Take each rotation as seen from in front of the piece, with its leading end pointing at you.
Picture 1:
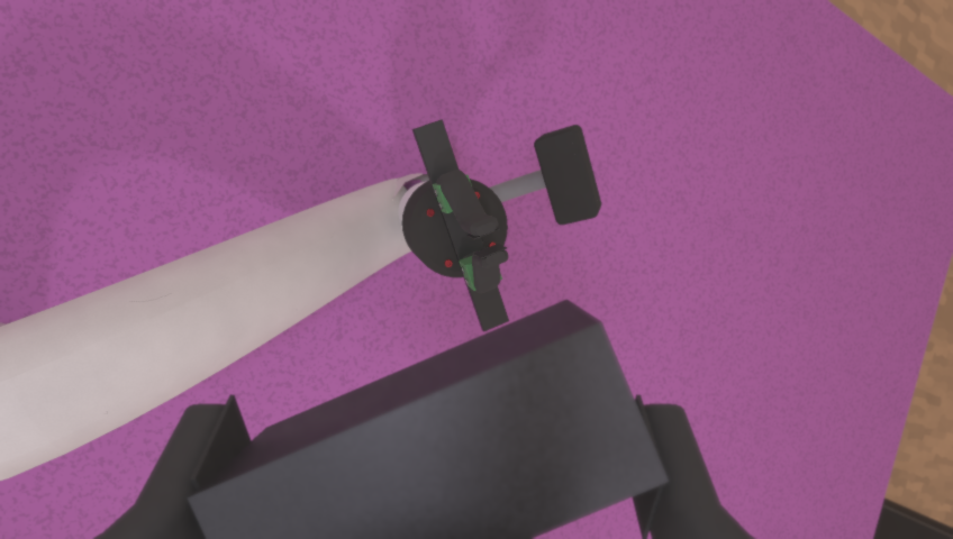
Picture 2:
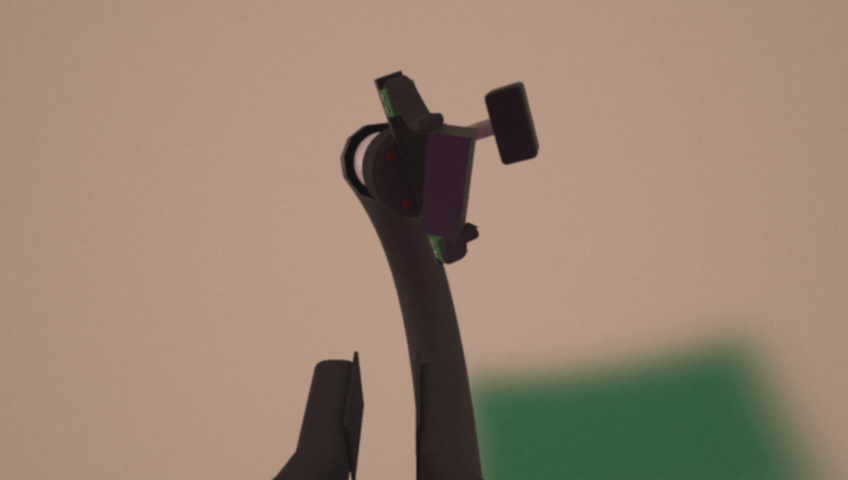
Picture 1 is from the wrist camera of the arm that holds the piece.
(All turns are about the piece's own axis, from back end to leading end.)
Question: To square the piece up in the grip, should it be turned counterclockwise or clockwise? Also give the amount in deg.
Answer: 23 deg counterclockwise

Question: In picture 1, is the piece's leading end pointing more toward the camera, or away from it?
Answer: away

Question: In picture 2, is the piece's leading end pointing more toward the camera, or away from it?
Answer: toward
